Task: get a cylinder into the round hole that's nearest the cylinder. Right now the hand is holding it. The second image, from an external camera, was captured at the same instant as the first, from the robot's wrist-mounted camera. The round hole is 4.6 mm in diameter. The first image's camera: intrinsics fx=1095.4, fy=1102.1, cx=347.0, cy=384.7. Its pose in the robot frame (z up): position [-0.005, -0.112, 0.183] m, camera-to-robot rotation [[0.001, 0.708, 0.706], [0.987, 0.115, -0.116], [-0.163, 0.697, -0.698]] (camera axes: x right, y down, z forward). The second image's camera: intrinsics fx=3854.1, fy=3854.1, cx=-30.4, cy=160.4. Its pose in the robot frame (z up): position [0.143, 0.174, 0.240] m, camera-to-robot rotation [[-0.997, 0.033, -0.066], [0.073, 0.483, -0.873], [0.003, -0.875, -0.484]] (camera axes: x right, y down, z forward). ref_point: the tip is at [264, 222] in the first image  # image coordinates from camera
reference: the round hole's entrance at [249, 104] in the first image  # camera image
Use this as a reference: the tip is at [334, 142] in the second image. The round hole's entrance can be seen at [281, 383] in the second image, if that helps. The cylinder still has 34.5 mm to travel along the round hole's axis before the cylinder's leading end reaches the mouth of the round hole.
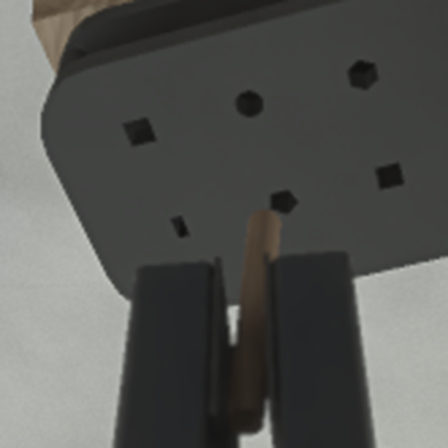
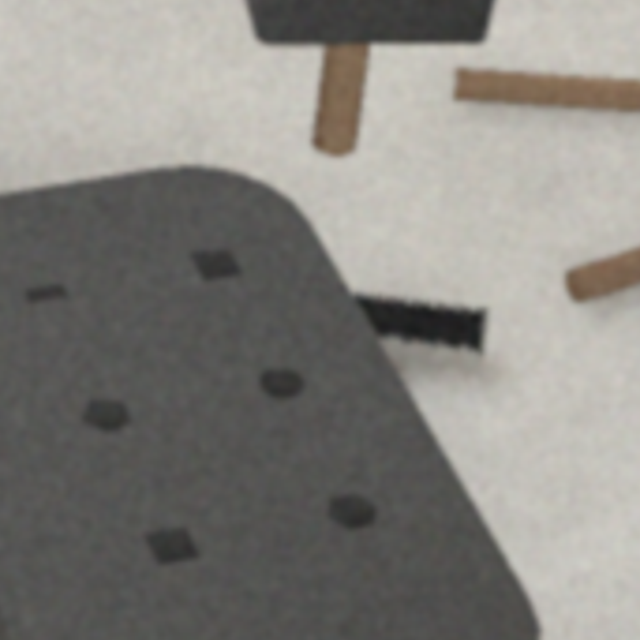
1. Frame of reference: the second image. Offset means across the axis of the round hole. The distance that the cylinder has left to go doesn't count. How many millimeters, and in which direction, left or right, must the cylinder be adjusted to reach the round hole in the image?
1.1 mm, left
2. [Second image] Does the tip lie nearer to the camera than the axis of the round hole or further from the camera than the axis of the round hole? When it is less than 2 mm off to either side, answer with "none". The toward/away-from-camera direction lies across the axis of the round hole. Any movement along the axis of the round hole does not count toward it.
Nearer
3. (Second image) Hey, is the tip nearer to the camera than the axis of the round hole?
Yes
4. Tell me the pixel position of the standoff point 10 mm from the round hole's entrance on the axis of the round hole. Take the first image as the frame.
[247, 135]
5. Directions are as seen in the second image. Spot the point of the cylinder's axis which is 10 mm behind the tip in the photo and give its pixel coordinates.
[345, 58]
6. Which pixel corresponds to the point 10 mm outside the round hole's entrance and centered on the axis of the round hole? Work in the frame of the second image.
[293, 310]
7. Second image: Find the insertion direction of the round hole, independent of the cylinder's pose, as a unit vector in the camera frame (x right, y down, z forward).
[-0.07, 0.76, 0.64]
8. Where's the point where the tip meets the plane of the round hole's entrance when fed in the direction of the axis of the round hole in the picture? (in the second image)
[289, 404]
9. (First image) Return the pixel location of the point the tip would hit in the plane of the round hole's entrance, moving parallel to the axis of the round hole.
[268, 101]
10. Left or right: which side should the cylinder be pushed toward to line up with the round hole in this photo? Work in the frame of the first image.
left
